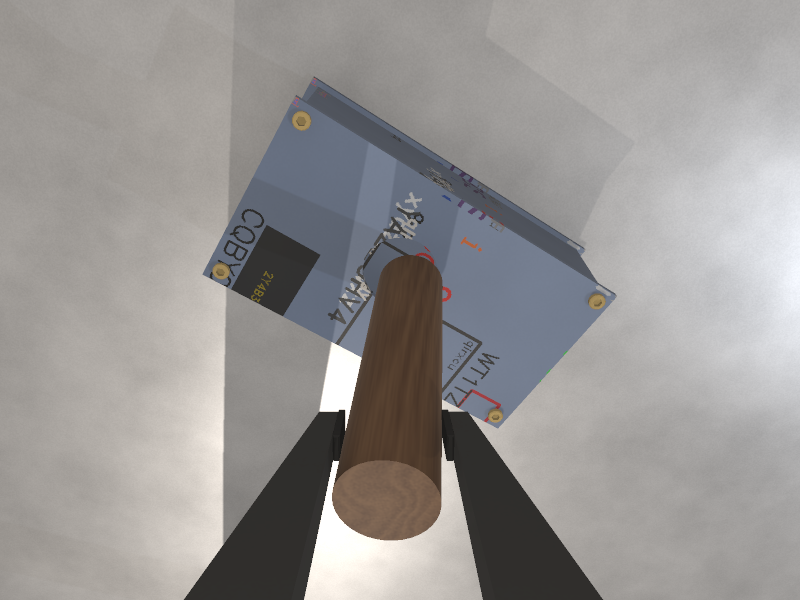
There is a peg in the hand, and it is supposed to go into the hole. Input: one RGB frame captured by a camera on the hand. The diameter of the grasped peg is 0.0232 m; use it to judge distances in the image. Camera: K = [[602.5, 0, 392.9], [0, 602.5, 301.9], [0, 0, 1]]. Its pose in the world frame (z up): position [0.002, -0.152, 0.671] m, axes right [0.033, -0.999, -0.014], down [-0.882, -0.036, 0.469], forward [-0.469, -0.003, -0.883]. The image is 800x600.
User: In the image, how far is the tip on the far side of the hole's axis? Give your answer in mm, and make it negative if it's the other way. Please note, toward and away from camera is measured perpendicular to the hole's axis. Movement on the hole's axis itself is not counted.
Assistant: 1.8
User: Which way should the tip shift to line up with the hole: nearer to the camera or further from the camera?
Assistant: nearer
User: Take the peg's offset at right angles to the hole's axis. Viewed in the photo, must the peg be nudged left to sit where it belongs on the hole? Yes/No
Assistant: Yes
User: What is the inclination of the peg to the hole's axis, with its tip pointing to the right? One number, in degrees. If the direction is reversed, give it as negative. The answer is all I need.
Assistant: 3
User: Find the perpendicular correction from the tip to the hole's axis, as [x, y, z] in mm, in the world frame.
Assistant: [1.6, 4.0, 0.0]
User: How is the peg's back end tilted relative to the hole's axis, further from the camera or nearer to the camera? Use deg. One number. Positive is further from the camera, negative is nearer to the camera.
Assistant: 0
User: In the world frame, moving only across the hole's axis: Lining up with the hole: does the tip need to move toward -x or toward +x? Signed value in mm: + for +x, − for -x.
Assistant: 1.6
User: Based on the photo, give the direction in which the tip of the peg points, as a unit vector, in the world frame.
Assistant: [0.00, -0.06, -1.00]
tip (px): (410, 284)
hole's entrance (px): (400, 272)
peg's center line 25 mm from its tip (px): (406, 318)
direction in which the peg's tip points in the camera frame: [0.07, -0.47, 0.88]
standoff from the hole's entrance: 6.3 mm
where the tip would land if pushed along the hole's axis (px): (410, 277)
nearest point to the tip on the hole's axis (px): (399, 280)
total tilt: 3°
